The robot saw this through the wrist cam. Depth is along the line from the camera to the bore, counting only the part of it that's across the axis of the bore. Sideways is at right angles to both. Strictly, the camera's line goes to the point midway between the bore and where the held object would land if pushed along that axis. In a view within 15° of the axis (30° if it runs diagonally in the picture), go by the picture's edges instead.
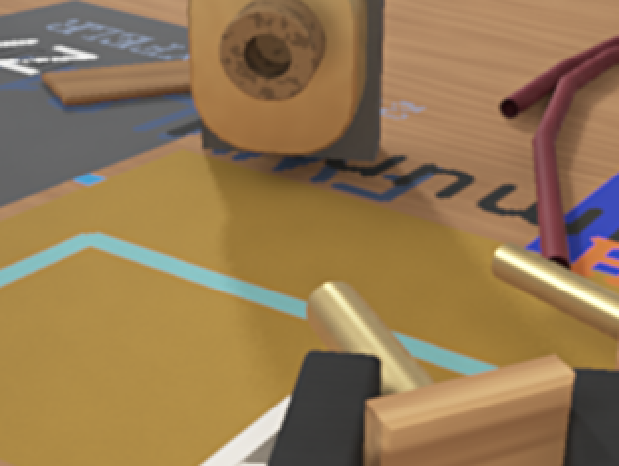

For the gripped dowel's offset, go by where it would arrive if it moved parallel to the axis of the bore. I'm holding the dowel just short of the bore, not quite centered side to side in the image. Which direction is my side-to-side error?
Rightward.

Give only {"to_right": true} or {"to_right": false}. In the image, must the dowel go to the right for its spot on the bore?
{"to_right": false}

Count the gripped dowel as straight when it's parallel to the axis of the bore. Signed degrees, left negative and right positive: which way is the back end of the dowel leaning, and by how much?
+27.1°

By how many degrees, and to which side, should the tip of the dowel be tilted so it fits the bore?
27.1° to the right

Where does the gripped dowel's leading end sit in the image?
(332, 306)

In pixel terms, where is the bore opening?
(267, 56)

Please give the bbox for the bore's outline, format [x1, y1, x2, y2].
[243, 33, 291, 79]

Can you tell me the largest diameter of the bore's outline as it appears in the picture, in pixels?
49 px

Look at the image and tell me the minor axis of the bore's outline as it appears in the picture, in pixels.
44 px

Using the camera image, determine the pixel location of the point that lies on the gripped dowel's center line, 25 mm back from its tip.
(443, 443)

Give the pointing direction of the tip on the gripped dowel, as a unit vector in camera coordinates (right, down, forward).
[-0.53, -0.40, 0.75]

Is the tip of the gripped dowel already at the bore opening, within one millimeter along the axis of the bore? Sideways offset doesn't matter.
No

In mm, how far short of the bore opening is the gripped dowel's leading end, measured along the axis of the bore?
76 mm

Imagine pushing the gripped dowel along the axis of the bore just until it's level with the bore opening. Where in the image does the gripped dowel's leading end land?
(406, 80)

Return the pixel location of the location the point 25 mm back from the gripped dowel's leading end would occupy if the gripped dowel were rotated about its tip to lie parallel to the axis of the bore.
(282, 458)
